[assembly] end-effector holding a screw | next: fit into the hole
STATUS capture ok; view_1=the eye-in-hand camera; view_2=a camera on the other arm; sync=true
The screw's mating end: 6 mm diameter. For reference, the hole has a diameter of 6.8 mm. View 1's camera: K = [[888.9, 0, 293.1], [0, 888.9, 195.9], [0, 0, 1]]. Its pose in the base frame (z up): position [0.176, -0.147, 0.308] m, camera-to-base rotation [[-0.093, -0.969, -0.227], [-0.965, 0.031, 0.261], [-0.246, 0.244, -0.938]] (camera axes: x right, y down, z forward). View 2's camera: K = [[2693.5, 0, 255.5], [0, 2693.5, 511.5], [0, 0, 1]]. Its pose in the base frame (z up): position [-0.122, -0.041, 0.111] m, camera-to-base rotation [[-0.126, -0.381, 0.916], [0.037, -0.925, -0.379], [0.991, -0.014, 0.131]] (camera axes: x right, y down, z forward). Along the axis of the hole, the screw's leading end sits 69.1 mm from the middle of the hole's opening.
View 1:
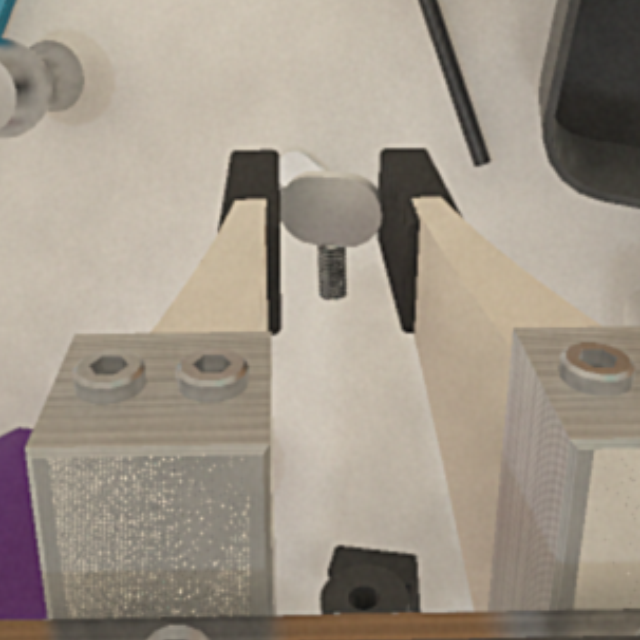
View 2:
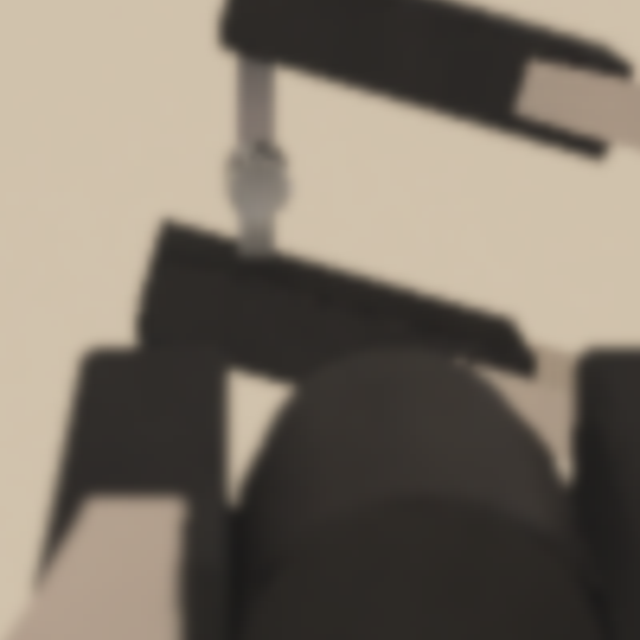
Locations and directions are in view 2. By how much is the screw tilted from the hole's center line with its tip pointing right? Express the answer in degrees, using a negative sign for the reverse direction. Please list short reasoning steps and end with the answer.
Tip at [259, 190]
20 mm back along its center line: [255, 153]
If it were straight, that would be at [258, 140]
The difference has a component of 4.2 px left
At about 10.12 px/mm, that's 4.2 / 10.12 = 0.4 mm
Its back end leans asin(0.4 / 20) = 1° that way, so its tip points right
Answer: 1
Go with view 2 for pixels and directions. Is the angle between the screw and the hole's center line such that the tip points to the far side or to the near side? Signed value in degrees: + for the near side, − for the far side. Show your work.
Tip at [259, 190]
20 mm back along its center line: [255, 153]
If it were straight, that would be at [258, 140]
The difference has a component of 12.9 px to the far side
At about 9.94 px/mm, that's 12.9 / 9.94 = 1.3 mm
Its back end leans asin(1.3 / 20) = 4° that way, so its tip points to the near side
Answer: 4
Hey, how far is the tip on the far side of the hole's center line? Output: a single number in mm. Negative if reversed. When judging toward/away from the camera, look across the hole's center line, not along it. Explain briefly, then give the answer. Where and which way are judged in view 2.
View 2: tip at [259, 190], hole at [394, 483]
View 1: tip at [332, 294], hole at [363, 597]
Let g be the gap along the axis, d the offset away from view 2's camera, and s the offset to the right in view 2
s ≈ -8.9 mm
In view 2 it looks 28.4 mm out along the axis: 0.35 g - 0.93 d - 0.06 s = 28.4
In view 1 it looks 55.6 mm out along the axis: 0.71 g - 0.24 d - 0.67 s = 55.6
Solving: g = 68.5 mm, d = -4.2 mm
Answer: -4.2
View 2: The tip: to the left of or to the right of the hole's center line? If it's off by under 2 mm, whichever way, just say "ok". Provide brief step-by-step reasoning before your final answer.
Tip at [259, 190], hole at [394, 483]
Gap along the axis ≈ 69.1 mm
Pushed straight in, it lands at [260, 441]
Its miss has a component of 130.8 px left
Scale that way ≈ 14.69 px/mm
Offset = 130.8 / 14.69 = 8.9 mm
Answer: left
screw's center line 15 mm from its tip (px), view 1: [331, 225]
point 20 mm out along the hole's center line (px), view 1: [356, 524]
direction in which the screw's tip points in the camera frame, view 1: [0.03, 0.93, 0.35]
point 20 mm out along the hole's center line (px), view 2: [381, 390]
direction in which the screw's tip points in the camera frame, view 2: [0.02, 0.30, -0.96]
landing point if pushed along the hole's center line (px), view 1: [358, 565]
